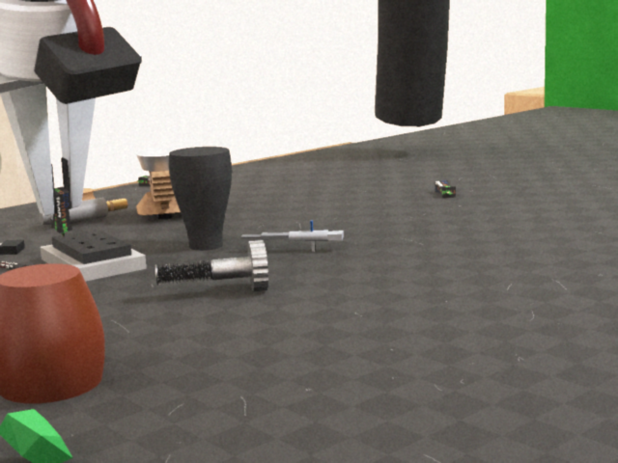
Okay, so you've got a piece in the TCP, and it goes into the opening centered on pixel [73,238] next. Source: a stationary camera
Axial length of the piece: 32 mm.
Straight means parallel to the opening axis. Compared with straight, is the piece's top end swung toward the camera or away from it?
The top end is swung toward the camera.

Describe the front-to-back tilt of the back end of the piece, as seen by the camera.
Leaning toward the camera

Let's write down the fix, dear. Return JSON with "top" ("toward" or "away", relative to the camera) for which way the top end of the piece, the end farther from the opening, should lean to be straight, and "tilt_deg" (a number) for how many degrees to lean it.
{"top": "away", "tilt_deg": 13}

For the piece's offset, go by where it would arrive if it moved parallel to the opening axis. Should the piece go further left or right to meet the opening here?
right
